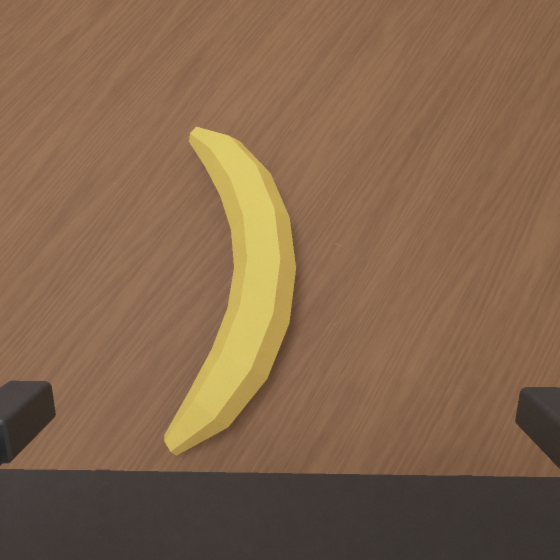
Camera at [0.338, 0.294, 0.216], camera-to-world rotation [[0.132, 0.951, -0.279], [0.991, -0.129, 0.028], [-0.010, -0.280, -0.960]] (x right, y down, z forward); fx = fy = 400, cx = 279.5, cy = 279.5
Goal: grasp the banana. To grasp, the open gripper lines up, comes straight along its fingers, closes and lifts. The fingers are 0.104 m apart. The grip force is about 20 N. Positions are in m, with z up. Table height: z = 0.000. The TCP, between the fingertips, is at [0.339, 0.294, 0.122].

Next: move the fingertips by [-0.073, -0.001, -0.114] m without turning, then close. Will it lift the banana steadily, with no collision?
Yes

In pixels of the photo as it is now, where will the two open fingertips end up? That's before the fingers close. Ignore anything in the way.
[170, 261] and [359, 263]

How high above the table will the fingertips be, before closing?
0.008 m
